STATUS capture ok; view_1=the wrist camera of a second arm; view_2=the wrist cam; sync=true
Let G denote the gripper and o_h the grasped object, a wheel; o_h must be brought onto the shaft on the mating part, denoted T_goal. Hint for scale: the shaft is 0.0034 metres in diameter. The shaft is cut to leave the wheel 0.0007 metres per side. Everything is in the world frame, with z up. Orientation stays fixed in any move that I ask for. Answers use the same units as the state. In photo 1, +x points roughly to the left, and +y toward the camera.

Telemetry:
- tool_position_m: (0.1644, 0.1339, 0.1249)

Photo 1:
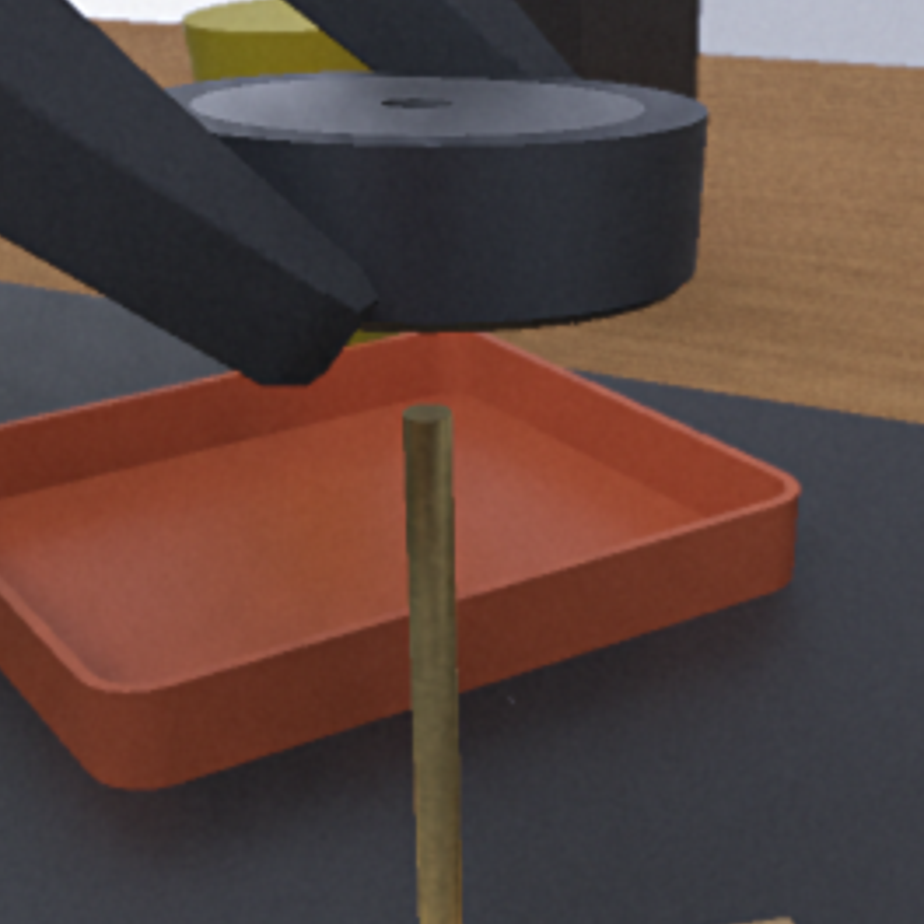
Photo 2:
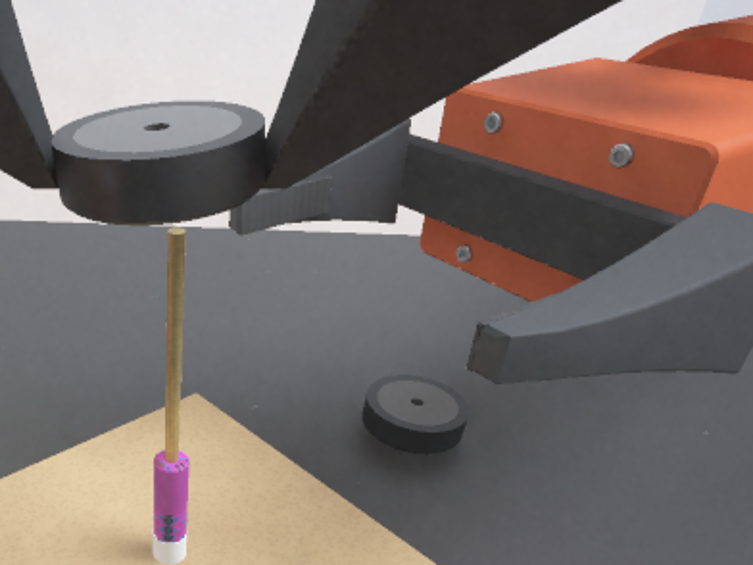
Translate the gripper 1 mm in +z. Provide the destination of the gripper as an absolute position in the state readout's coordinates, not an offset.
(0.1644, 0.1339, 0.1259)
